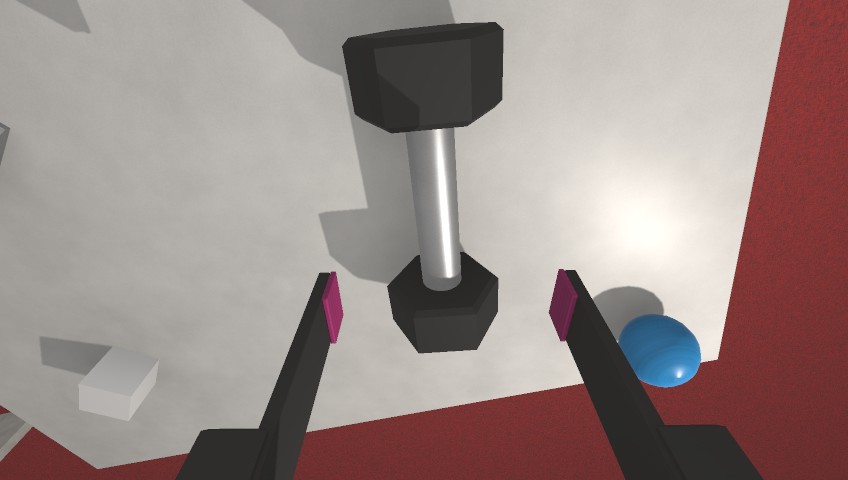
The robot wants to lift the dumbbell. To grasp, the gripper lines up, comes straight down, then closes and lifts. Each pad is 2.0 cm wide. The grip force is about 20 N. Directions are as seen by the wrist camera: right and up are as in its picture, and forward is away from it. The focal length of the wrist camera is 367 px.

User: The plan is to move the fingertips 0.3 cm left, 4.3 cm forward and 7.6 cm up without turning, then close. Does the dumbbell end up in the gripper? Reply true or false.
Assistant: false

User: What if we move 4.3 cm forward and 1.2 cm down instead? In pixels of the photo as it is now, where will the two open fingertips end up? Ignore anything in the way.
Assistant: [361, 306] and [520, 305]

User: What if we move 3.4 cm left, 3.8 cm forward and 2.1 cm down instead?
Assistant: [285, 327] and [449, 326]
